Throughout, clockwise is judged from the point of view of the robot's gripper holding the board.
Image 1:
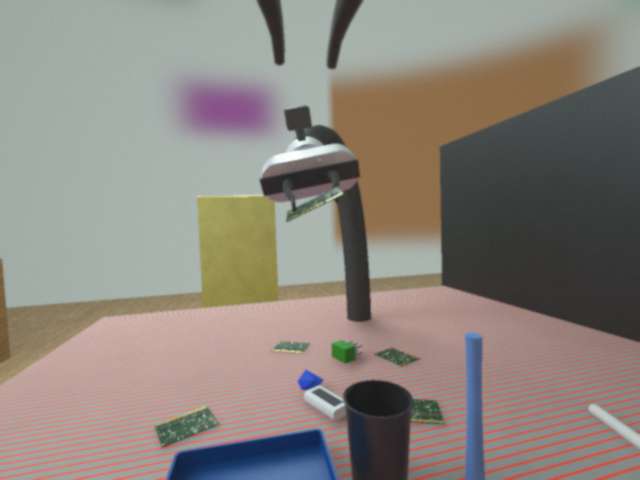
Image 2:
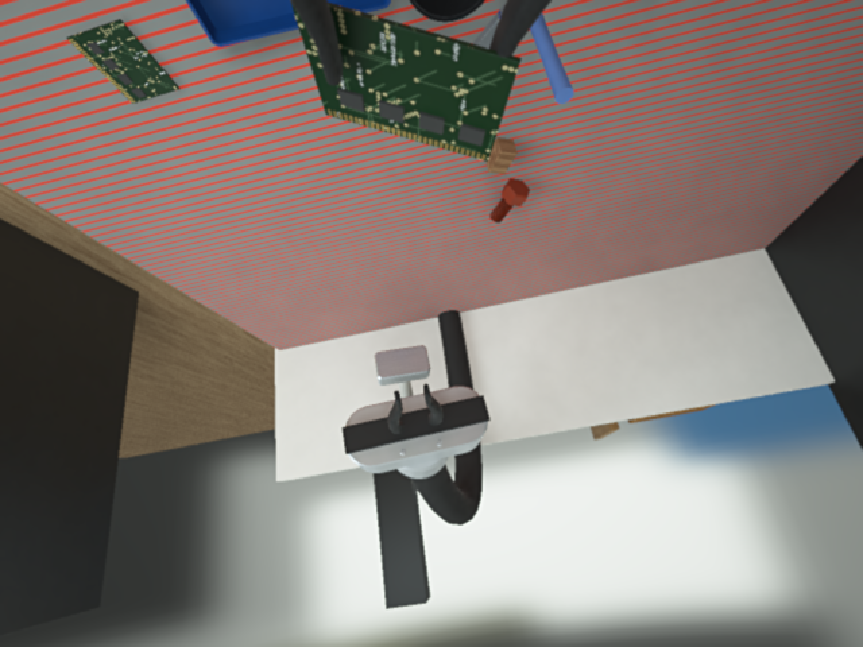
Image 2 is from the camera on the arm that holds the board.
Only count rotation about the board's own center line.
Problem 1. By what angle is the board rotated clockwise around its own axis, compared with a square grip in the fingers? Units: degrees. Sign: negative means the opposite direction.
+15

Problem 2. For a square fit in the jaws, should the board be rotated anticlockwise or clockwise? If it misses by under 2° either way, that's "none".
Anticlockwise
